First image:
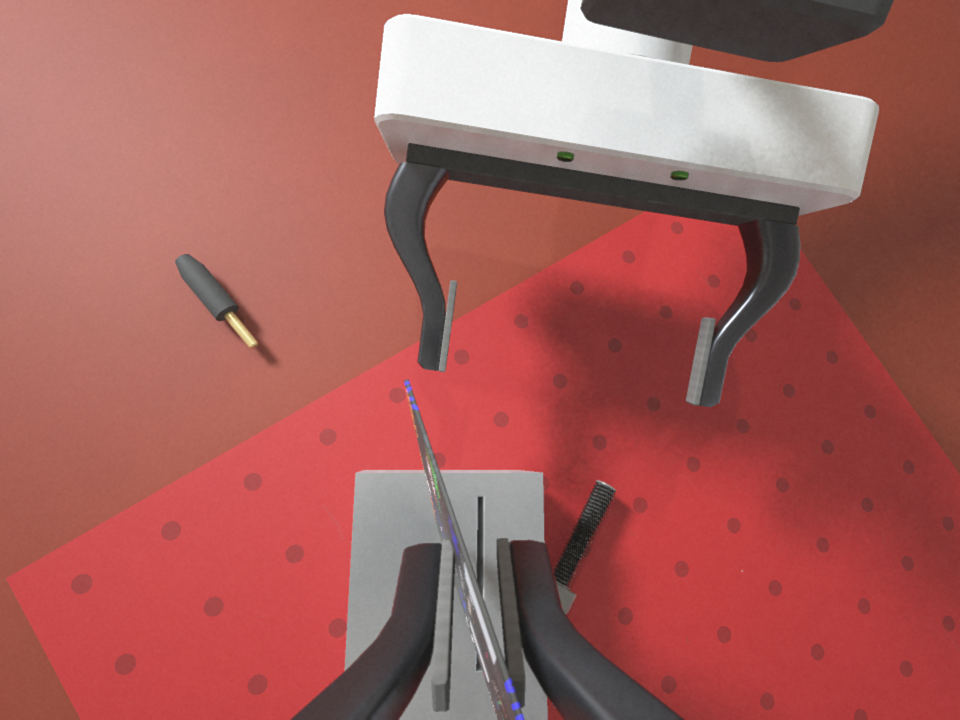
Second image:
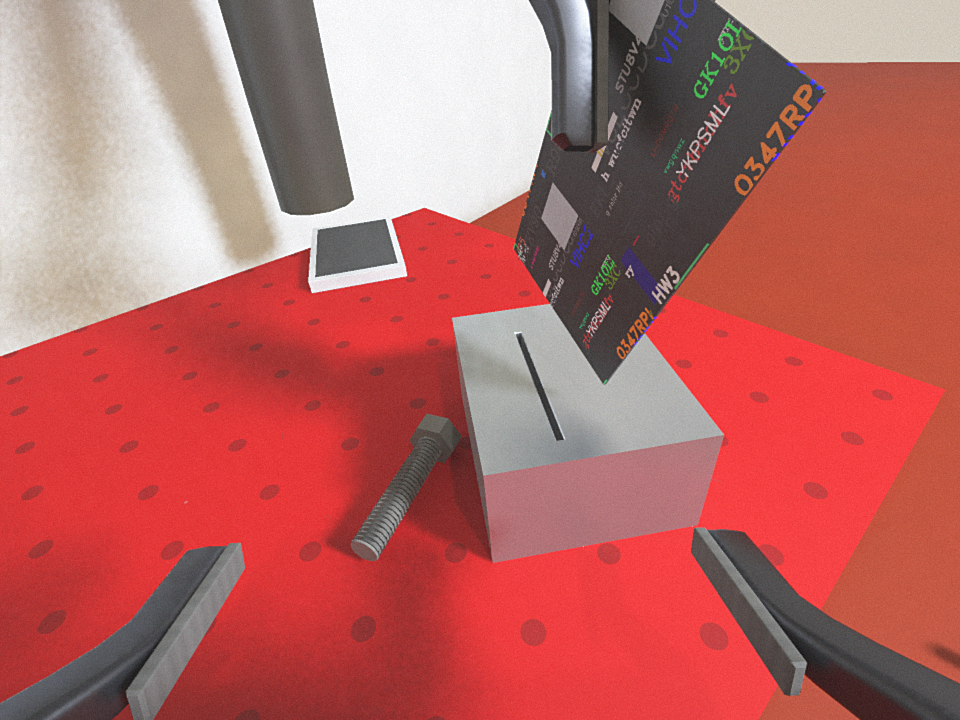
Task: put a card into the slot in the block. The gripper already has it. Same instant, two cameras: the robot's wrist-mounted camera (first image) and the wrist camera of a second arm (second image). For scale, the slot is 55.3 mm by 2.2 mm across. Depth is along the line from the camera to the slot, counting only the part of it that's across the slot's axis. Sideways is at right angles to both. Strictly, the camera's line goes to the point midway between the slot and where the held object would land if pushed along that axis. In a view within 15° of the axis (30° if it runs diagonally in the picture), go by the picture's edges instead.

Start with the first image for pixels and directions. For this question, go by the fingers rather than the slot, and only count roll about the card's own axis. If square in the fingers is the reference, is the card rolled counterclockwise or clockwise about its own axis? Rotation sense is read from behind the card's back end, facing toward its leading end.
Counterclockwise
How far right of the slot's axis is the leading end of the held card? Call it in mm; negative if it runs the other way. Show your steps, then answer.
Leading end at (466, 614), slot at (480, 580)
Gap along the axis ≈ 21.2 mm
Pushed straight in, it lands at (458, 594)
Its miss has a component of 26.1 px left
Scale that way ≈ 3.07 px/mm
Offset = 26.1 / 3.07 = 8.5 mm
Answer: -8.5
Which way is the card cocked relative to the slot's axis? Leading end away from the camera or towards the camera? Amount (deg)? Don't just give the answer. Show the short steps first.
Leading end at (466, 614)
50 mm back along its center line: (460, 575)
If it were straight, that would be at (498, 696)
The difference has a component of 112.4 px towards the camera
At about 5.18 px/mm, that's 112.4 / 5.18 = 21.7 mm
Its back end leans asin(21.7 / 50) = 26° that way, so its leading end points away from the camera
Answer: 26 deg away
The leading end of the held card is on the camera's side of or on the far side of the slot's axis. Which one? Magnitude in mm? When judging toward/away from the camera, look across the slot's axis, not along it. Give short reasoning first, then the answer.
The first image: leading end at (466, 614), slot at (480, 580)
The second image: leading end at (556, 311), slot at (536, 378)
Let g be the gap along the axis, d the offset away from the first image's camera, and s the offset to the right in the first image
s ≈ -8.5 mm
In the first image it looks 5.1 mm out along the axis: 0.27 g + 0.96 d + 0.08 s = 5.1
In the second image it looks 20.1 mm out along the axis: 0.78 g + 0.46 d - 0.42 s = 20.1
Solving: g = 21.1 mm, d = 0.1 mm
Answer: 0.1 mm to the far side
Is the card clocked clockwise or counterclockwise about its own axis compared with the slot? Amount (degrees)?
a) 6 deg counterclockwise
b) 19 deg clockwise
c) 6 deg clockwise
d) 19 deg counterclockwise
d
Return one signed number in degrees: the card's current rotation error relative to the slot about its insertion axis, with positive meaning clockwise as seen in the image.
-19
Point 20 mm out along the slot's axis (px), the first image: (490, 597)
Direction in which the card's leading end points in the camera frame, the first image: [-0.01, 0.59, 0.81]
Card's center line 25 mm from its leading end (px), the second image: (581, 255)
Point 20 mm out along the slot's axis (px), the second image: (535, 325)
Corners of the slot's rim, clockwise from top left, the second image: (515, 333), (521, 332), (563, 438), (556, 439)
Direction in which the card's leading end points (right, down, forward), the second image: [-0.14, 0.51, 0.85]
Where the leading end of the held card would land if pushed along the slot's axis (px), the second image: (555, 367)
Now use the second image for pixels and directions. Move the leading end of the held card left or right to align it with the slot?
Left
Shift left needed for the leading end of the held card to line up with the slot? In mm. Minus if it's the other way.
6.2
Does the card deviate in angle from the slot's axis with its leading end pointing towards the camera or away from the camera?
Away
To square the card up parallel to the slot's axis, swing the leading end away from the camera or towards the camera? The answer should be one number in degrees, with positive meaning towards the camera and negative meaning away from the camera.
22
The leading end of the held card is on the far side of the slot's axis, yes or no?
Yes
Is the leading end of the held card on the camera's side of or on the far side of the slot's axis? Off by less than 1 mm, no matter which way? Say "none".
Far side
